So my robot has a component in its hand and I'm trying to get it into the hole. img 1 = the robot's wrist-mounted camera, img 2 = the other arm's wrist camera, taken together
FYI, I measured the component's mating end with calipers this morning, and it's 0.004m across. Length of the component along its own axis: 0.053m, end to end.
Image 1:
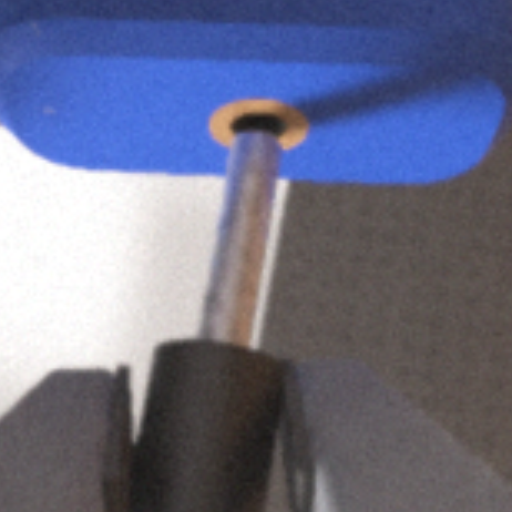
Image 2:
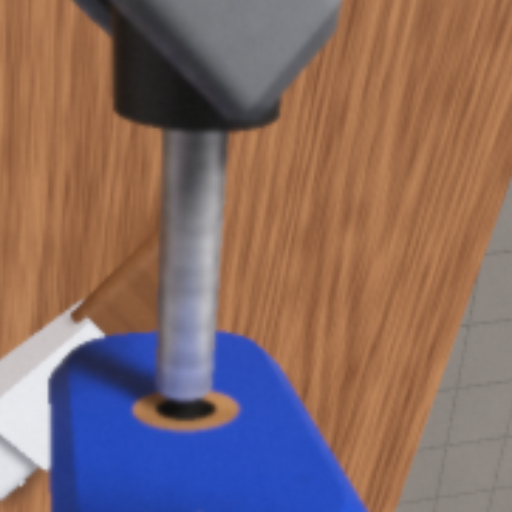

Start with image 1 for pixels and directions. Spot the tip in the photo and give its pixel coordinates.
(258, 139)

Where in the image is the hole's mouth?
(258, 126)

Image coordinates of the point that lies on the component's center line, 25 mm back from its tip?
(203, 456)

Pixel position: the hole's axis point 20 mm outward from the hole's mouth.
(249, 374)

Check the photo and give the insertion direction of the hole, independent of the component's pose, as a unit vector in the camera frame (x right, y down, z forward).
[0.05, -0.95, 0.29]

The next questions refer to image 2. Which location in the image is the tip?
(183, 393)

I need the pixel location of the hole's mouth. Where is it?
(185, 409)

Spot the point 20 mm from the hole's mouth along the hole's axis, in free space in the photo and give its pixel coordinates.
(182, 86)

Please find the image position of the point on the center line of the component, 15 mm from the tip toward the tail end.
(193, 165)

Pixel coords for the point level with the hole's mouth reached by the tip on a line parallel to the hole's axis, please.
(183, 409)

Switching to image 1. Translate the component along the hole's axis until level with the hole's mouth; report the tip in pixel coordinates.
(258, 125)

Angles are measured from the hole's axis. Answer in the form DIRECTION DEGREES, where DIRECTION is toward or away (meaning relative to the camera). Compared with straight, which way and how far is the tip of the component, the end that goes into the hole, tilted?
toward 2

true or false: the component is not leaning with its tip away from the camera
true

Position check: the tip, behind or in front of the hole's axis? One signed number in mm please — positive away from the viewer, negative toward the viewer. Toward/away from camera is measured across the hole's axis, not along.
0

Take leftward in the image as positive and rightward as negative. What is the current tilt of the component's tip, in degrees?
-7°

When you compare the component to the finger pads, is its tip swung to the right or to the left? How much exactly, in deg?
right, 11°
